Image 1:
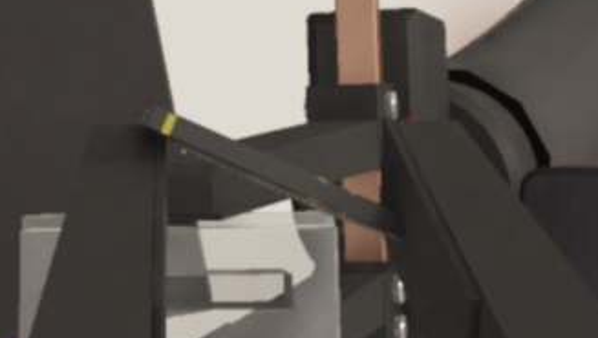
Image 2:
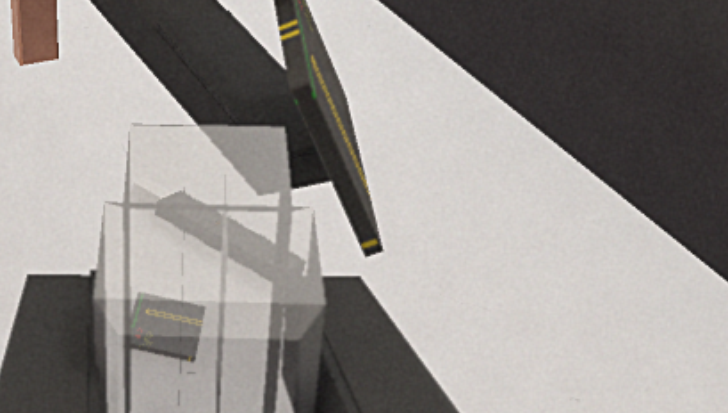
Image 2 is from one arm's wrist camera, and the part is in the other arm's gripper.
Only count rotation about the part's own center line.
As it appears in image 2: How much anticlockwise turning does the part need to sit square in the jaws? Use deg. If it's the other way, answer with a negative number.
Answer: -24
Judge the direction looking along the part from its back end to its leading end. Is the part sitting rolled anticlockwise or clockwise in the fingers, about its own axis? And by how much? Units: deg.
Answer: 24 degrees clockwise
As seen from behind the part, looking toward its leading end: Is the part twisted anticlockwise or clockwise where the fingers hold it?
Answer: clockwise
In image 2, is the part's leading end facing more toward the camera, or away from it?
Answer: toward
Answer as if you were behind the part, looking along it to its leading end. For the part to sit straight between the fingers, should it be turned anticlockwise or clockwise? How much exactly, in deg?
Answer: 24 degrees anticlockwise
